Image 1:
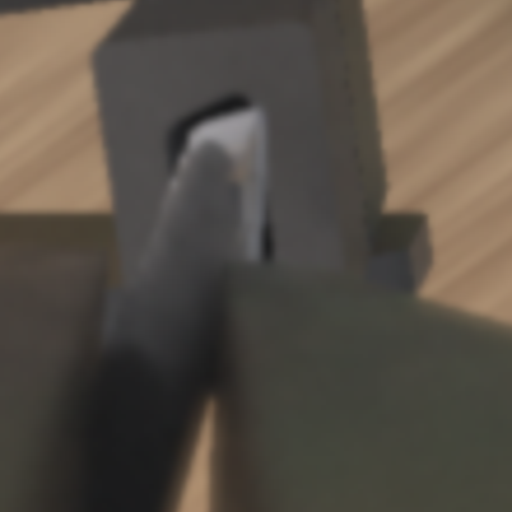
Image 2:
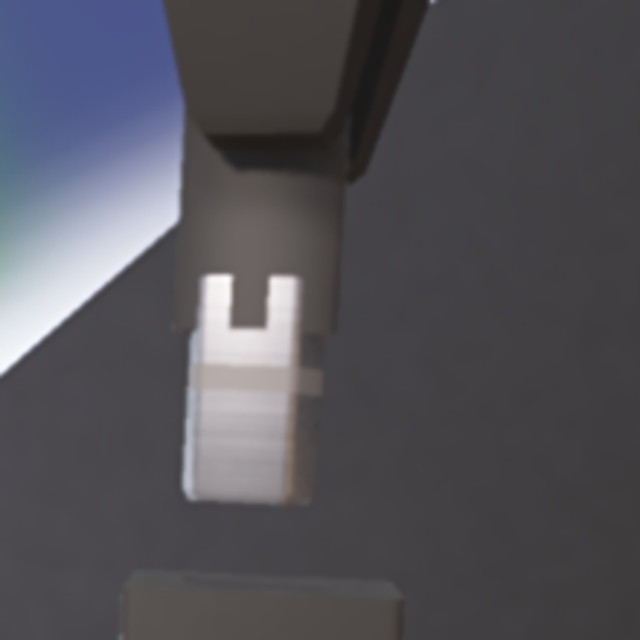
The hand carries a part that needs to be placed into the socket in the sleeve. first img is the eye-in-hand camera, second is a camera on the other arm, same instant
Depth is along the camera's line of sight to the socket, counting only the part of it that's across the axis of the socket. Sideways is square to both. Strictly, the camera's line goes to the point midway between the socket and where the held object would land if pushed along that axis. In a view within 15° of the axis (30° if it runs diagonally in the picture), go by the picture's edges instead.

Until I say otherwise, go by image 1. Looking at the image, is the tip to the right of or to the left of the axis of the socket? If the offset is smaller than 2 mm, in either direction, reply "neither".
neither
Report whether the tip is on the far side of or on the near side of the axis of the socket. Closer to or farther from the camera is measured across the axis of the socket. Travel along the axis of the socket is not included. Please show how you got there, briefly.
Image 1: tip at (228, 185), socket at (220, 188)
Image 2: tip at (243, 502), socket at (262, 583)
Let g be the gap along the axis, d the offset away from image 1's camera, and s the offset to the right in image 1
s ≈ 0.3 mm
In image 1 it looks -0.3 mm out along the axis: 0.3 g + 0.95 d = -0.3
In image 2 it looks 4.8 mm out along the axis: 1.0 g - 0.05 d + 0.08 s = 4.8
Solving: g = 4.7 mm, d = -1.8 mm
Answer: Near side
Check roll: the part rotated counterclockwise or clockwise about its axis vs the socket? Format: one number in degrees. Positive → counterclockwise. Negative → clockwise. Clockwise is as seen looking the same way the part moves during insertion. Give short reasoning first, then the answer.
Across its tip, its midline runs from (196, 182) to (261, 187)
Matched to the socket, that would run from (196, 188) to (260, 181)
So it's rolled about 11° clockwise
Answer: -11
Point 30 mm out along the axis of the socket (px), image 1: (112, 400)
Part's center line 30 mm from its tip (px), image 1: (147, 415)
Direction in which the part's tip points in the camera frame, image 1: [0.20, -0.21, 0.96]
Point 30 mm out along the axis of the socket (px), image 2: (287, 52)
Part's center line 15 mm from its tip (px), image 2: (258, 243)
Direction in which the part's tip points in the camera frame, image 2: [-0.05, 0.99, 0.09]
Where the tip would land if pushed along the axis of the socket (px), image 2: (240, 580)
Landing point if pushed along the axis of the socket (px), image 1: (241, 159)
